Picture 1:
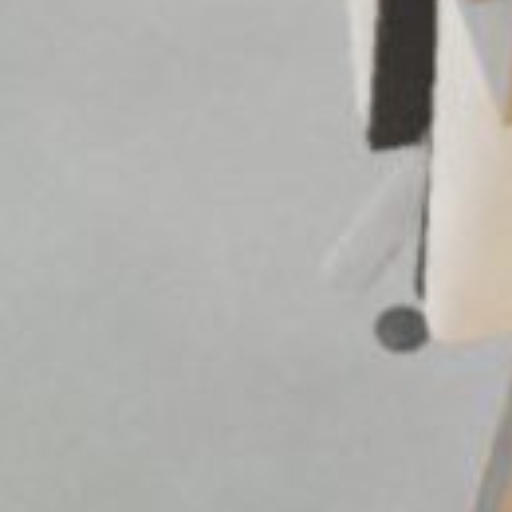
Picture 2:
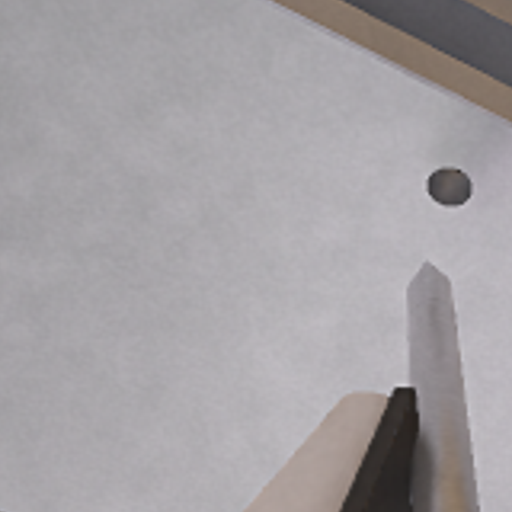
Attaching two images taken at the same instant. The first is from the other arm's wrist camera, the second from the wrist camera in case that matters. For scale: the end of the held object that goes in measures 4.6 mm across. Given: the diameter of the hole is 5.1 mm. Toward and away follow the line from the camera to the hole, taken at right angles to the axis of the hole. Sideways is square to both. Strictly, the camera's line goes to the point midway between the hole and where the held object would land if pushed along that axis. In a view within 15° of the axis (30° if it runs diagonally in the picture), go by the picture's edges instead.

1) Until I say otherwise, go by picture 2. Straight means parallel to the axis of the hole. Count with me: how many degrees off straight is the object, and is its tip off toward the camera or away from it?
18.9 degrees, away from the camera.
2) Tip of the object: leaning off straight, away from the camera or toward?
Away
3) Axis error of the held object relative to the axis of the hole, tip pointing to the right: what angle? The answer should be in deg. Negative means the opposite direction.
-11.3
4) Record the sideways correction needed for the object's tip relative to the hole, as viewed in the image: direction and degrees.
Right, 11.3°
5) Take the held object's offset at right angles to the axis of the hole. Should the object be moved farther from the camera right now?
No
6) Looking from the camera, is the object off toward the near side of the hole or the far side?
Far side
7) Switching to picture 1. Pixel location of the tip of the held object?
(327, 297)
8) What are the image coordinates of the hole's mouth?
(402, 328)
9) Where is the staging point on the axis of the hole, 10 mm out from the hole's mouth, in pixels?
(404, 265)
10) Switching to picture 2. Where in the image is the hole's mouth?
(449, 187)
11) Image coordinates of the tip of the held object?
(427, 264)
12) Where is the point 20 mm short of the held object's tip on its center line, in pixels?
(434, 358)
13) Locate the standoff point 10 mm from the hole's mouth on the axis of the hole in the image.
(424, 243)
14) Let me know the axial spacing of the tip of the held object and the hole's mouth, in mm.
5 mm
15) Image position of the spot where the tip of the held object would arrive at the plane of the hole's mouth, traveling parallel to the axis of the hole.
(439, 236)
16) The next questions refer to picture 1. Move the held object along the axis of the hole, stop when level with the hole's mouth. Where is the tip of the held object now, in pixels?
(328, 328)
